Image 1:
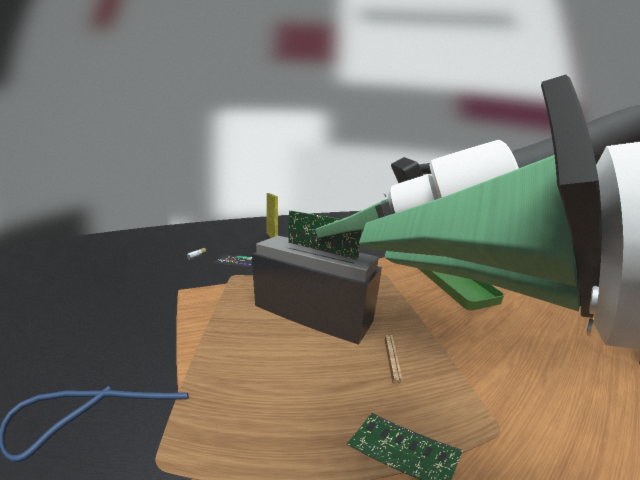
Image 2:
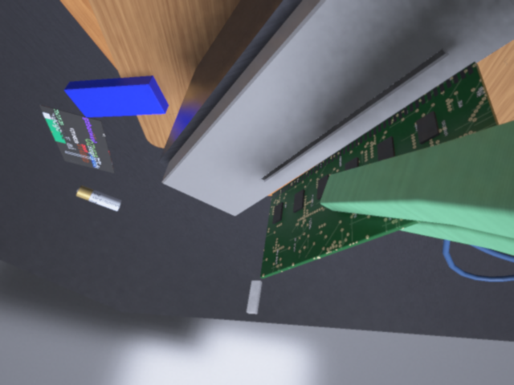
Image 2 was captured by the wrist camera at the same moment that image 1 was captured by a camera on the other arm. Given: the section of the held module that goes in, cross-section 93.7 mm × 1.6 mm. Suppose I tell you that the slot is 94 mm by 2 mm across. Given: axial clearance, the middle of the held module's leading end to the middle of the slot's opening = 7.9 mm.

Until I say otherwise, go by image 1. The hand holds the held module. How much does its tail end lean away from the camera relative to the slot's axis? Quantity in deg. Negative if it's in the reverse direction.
-1
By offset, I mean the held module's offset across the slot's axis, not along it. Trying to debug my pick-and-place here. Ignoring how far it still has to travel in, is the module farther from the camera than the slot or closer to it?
Closer
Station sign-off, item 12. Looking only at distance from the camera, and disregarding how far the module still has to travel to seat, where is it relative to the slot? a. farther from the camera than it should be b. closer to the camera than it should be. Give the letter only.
b
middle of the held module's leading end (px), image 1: (320, 250)
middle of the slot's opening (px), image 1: (317, 254)
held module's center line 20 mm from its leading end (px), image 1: (322, 234)
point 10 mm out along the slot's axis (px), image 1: (318, 247)
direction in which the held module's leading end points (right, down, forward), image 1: [-0.06, 0.95, 0.30]
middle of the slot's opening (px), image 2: (329, 133)
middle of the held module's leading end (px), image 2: (347, 145)
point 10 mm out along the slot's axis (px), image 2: (328, 152)
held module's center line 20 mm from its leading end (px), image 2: (347, 189)
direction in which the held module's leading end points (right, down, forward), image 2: [0.14, -0.82, 0.55]
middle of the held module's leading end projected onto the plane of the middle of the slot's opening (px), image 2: (347, 130)
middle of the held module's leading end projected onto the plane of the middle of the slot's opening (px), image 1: (320, 256)
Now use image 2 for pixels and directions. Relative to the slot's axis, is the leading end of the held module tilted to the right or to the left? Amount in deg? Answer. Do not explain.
1° left
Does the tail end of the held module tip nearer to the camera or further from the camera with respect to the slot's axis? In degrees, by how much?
1° nearer
